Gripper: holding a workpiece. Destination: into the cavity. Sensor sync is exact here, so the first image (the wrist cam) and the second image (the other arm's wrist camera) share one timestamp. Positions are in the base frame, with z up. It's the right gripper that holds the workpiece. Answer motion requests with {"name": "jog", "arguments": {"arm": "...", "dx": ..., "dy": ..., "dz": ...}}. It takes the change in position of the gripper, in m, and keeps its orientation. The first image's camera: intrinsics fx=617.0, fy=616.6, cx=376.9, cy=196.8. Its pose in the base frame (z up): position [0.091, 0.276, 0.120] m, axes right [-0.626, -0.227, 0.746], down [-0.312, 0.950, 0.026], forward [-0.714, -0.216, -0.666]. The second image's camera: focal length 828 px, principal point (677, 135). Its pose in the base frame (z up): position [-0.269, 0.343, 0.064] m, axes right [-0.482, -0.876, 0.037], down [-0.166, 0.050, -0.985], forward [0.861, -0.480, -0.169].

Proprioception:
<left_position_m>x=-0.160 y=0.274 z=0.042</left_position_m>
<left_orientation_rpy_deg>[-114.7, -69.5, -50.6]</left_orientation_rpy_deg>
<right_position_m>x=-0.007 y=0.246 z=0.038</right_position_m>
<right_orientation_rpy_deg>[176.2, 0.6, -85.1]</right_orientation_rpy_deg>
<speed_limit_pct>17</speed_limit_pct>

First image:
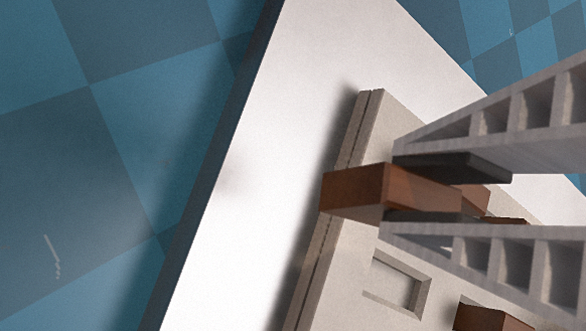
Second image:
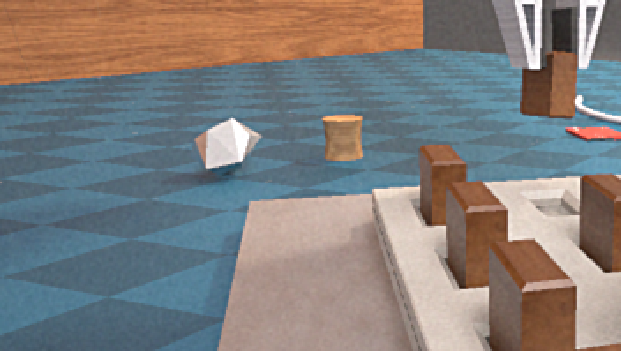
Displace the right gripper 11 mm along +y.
{"name": "jog", "arguments": {"arm": "right", "dx": 0.000, "dy": 0.011, "dz": 0.000}}

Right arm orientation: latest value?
[176.2, 0.6, -85.1]
